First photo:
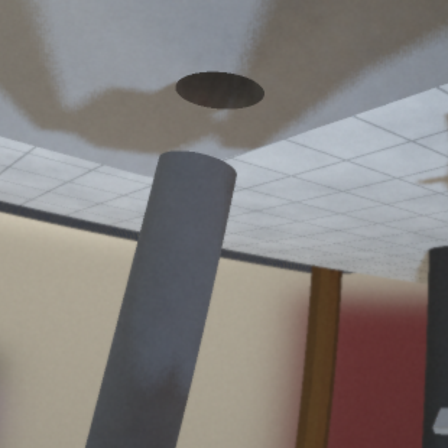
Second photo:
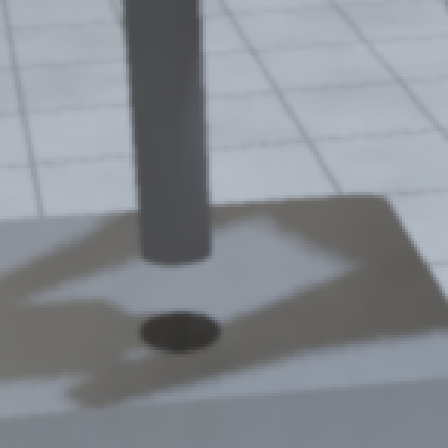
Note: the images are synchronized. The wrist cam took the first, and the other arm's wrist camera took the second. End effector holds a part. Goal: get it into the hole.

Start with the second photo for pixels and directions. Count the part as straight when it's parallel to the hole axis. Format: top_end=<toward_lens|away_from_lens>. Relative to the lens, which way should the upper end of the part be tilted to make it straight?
top_end=toward_lens
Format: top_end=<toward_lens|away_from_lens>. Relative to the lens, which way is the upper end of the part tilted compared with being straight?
top_end=away_from_lens
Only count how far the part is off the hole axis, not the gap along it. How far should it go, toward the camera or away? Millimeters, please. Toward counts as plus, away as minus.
+2.6 mm
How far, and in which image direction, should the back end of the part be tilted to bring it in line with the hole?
2° to the right
